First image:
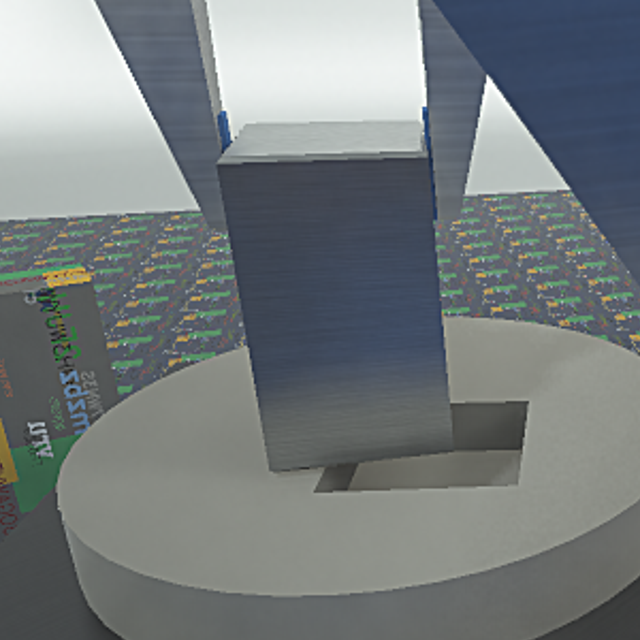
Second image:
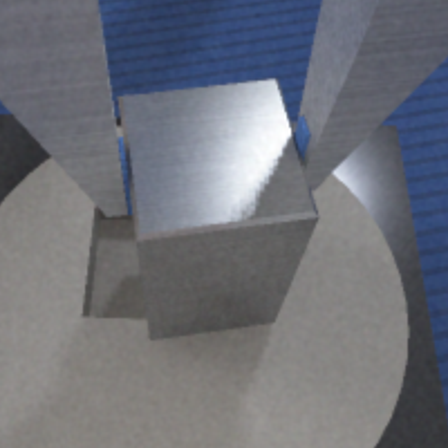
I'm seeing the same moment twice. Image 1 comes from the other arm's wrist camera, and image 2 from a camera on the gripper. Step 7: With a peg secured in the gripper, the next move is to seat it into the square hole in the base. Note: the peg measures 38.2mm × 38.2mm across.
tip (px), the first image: (366, 426)
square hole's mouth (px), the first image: (431, 442)
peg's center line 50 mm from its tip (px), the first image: (340, 220)
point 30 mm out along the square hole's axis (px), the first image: (419, 322)
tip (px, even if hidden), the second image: (202, 275)
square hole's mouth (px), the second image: (153, 257)
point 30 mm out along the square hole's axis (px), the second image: (150, 211)
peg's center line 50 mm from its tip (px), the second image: (209, 193)
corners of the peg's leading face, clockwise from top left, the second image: (139, 233), (246, 219), (269, 321), (153, 337)
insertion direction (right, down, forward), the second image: [0.00, 0.48, 0.88]
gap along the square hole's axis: 1.5 mm
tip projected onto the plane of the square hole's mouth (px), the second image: (202, 277)
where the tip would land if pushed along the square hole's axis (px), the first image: (366, 431)

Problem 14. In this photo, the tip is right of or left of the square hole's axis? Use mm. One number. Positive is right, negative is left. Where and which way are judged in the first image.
-14.0

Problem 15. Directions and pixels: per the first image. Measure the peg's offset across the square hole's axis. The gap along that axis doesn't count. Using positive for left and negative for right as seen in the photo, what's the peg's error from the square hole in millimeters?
+14.0 mm

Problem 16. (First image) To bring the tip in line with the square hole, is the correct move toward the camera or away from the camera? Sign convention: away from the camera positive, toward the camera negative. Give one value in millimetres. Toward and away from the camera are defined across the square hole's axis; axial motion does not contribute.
-9.8

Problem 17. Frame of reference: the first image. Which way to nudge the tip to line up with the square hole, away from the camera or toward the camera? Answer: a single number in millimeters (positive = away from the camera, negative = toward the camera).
-9.8

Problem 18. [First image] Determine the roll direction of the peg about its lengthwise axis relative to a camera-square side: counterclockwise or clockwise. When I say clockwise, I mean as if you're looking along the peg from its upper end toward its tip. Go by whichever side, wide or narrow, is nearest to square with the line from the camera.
clockwise

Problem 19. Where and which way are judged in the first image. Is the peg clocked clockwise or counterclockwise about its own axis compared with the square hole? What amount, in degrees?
counterclockwise, 10.4°

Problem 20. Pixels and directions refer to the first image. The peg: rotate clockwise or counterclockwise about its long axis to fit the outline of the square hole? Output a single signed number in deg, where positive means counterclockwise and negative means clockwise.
-10.4

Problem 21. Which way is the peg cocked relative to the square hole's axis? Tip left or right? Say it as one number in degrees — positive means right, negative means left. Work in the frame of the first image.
0.0

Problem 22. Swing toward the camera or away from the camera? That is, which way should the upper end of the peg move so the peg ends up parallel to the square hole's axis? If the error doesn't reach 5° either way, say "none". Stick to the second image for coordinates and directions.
none

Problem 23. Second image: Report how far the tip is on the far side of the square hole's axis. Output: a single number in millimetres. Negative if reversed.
-7.2

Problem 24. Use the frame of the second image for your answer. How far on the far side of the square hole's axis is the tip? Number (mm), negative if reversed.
-7.2
